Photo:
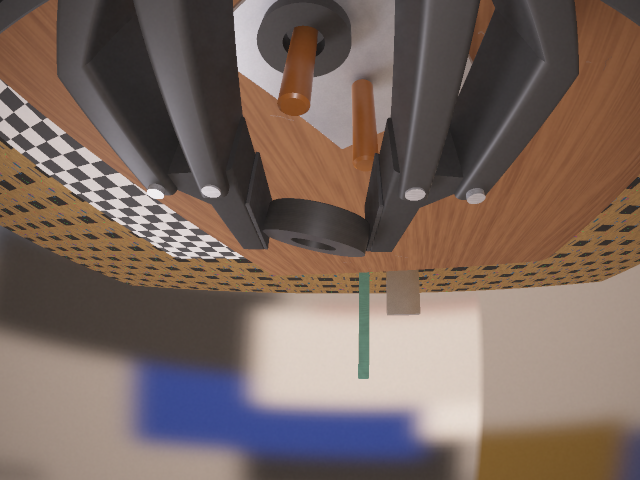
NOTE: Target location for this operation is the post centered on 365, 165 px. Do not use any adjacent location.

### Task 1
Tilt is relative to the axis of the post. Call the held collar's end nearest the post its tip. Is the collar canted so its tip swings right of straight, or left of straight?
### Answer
Right
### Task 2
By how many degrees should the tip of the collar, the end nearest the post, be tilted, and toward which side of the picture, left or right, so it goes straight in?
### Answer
11.3° to the left
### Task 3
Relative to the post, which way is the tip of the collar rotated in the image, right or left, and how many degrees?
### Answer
Right, 11.3 degrees
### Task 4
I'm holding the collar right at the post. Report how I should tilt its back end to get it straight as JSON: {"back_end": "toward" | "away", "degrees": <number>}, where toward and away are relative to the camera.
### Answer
{"back_end": "toward", "degrees": 11.0}
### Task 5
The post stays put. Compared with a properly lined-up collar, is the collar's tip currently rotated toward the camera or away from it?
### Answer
The tip is rotated 11.0° toward the camera.
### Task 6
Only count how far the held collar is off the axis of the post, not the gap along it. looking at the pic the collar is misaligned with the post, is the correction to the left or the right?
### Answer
to the right
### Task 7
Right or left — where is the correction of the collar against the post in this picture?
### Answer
Right
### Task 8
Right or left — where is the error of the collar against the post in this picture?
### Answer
Left
